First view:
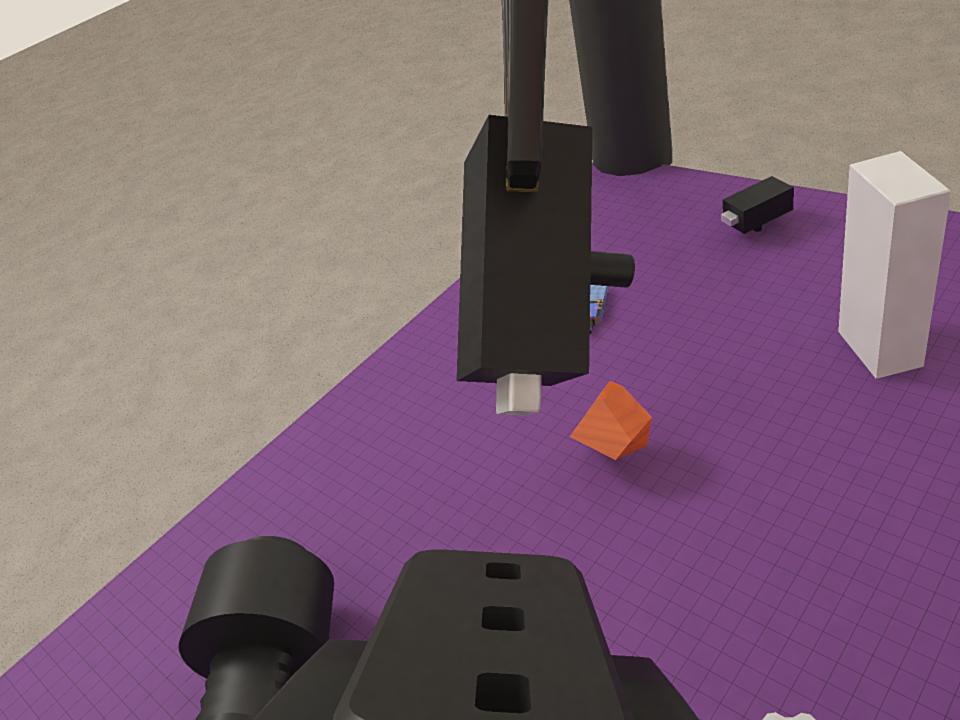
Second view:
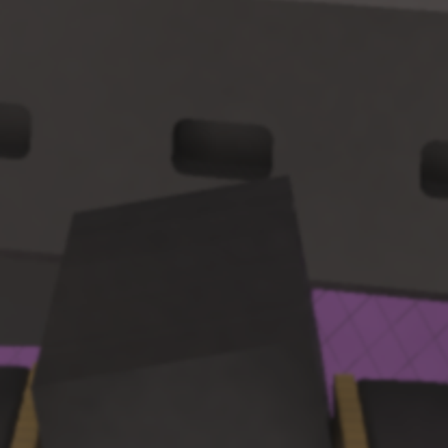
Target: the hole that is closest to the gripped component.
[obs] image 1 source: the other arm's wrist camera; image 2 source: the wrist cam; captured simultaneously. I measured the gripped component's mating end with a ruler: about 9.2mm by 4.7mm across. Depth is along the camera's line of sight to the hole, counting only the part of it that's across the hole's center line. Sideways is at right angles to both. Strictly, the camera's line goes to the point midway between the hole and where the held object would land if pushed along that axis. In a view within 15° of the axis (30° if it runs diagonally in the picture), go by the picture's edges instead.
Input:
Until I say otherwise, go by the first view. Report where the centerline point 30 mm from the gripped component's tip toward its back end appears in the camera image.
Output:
x=522, y=211

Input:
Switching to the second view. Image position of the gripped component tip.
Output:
x=198, y=258

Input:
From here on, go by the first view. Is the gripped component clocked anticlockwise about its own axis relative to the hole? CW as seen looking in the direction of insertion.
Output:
yes

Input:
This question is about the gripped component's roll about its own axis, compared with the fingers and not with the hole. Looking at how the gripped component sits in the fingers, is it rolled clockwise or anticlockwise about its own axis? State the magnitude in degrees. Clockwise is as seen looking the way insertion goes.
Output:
anticlockwise, 12 deg

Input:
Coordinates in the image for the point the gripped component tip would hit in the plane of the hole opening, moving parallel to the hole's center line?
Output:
x=507, y=613

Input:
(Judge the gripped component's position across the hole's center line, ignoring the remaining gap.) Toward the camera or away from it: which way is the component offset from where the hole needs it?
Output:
Away

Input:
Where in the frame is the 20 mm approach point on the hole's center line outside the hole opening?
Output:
x=510, y=477

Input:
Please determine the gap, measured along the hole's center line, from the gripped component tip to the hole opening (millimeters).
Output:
29.0 mm

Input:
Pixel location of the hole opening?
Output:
x=503, y=618

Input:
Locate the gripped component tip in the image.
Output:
x=517, y=413

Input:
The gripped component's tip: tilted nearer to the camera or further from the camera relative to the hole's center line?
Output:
nearer

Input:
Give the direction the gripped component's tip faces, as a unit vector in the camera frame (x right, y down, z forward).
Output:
[-0.03, 0.99, -0.13]

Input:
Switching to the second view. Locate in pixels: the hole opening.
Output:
x=222, y=150

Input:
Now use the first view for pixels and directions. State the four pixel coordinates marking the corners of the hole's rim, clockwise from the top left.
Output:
x=482, y=605, x=523, y=607, x=525, y=631, x=480, y=629

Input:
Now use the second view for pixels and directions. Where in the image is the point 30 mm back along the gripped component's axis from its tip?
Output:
x=193, y=406

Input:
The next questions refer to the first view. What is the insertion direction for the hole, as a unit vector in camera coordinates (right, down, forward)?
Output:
[-0.05, 1.00, 0.01]

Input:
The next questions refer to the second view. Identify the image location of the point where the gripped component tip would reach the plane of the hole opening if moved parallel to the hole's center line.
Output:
x=241, y=158

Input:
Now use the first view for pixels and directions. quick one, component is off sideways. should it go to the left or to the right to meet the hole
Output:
to the left

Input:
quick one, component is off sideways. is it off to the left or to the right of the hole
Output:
to the right

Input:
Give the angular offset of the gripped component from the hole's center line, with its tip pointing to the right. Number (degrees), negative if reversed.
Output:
1

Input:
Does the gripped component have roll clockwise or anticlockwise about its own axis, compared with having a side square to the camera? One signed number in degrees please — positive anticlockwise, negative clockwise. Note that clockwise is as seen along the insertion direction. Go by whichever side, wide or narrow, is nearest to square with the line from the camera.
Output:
14
